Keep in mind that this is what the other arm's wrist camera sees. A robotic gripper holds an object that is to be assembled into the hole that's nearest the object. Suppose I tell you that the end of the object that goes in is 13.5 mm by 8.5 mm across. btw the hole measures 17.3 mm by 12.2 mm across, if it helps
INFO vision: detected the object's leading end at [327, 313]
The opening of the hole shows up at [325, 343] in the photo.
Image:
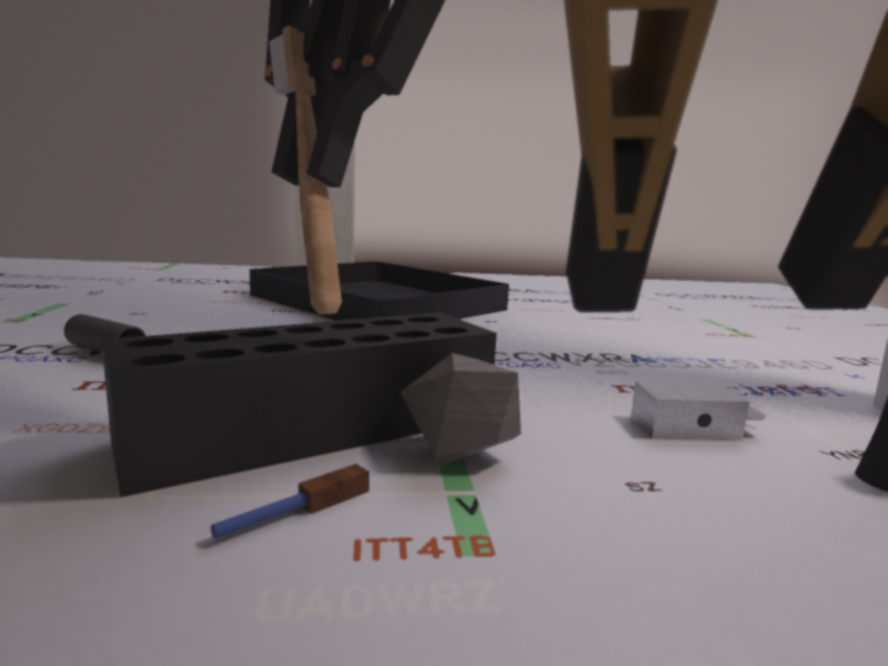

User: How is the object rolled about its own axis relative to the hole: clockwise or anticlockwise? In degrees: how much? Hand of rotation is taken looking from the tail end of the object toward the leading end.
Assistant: anticlockwise, 25°

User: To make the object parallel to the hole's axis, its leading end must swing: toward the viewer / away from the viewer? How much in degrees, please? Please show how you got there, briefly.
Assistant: If it were straight, the object would be seen about 78° from end-on
It's seen about 95° from end-on
Its tail end leans 95 - 78 = 17° away from the viewer, so its leading end points toward the viewer
Answer: away, 17°

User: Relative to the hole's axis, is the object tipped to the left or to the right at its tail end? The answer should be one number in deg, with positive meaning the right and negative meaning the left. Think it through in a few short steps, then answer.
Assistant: Leading end at [327, 313]
50 mm back along its center line: [313, 191]
If it were straight, that would be at [327, 185]
The difference has a component of 14.4 px to the left
At about 2.6 px/mm, that's 14.4 / 2.6 = 5.5 mm
Its tail end leans asin(5.5 / 50) = 6° that way, so its leading end points to the right
Answer: -6

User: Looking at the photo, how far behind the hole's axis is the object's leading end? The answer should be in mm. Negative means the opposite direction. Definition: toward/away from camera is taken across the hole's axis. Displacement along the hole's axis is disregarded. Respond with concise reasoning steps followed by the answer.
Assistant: Leading end at [327, 313], hole at [325, 343]
Gap along the axis ≈ 12.7 mm
Pushed straight in, it lands at [327, 343]
Its miss has a component of 1.0 px toward the viewer
Scale that way ≈ 0.62 px/mm
Offset = 1.0 / 0.62 = 1.6 mm
Answer: -1.6

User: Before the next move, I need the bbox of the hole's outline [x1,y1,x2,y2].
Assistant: [304, 338, 346, 347]

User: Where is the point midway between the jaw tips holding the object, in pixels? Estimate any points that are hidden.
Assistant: [305, 179]

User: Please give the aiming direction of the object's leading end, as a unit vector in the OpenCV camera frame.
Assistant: [0.12, 0.99, -0.02]

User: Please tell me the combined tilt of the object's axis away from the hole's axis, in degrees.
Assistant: 18°
